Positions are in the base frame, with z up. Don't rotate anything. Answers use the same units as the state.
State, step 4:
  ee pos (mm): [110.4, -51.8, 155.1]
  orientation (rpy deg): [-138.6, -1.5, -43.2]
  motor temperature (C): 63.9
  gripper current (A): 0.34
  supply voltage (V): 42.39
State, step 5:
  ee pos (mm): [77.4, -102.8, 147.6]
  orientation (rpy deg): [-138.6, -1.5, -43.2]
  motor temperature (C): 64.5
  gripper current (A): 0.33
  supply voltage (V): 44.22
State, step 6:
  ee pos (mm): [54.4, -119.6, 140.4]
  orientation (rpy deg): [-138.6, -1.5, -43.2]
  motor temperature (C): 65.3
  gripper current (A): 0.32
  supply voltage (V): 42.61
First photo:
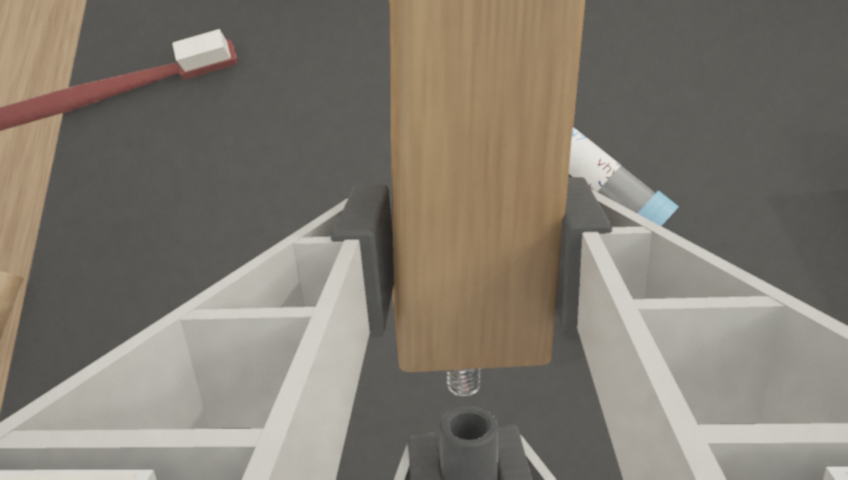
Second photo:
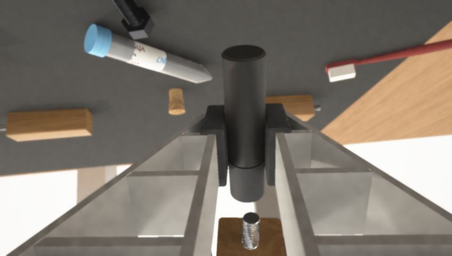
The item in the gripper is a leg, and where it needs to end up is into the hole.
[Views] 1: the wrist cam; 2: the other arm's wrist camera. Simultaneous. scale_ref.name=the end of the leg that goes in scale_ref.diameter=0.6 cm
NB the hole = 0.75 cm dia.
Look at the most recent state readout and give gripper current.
0.32 A
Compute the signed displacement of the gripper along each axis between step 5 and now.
[-23.0, -16.8, -7.2]
